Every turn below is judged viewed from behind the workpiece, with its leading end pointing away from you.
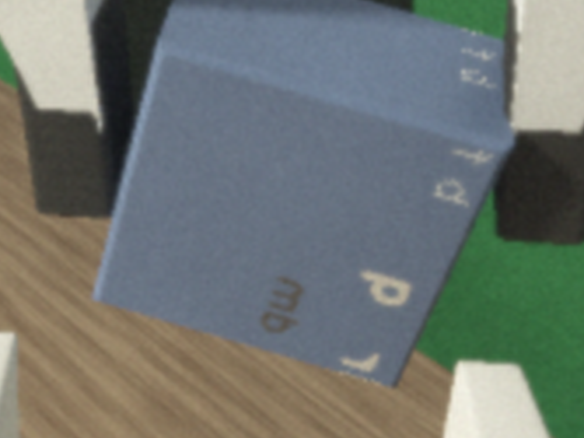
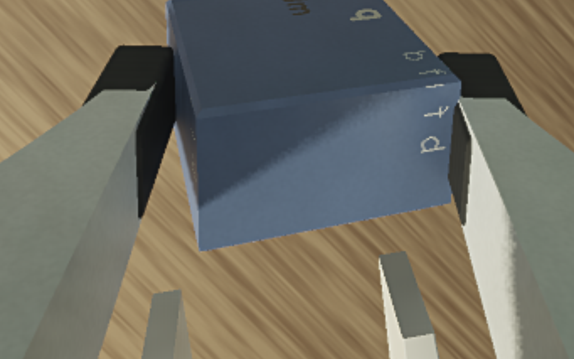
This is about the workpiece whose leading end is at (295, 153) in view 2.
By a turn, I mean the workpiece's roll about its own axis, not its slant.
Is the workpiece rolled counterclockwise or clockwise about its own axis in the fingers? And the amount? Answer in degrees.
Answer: counterclockwise, 17°
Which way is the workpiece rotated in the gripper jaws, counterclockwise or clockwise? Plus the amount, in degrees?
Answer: counterclockwise, 17°
